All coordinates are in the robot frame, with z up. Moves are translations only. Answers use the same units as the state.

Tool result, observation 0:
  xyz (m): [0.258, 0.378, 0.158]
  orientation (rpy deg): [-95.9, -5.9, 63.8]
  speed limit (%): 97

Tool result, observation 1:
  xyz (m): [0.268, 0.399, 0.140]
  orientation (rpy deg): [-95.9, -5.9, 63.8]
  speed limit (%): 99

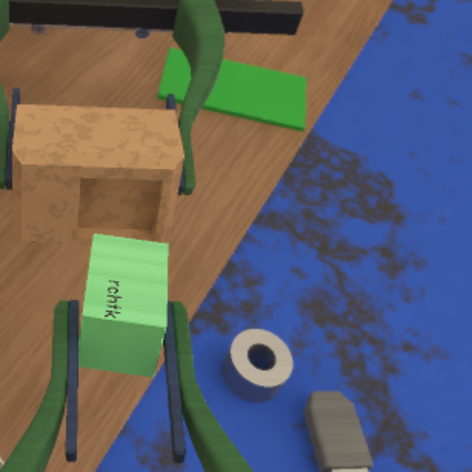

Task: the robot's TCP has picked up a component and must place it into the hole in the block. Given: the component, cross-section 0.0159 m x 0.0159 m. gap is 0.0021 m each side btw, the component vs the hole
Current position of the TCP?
[0.268, 0.399, 0.140]
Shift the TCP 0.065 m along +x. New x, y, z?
[0.333, 0.399, 0.140]
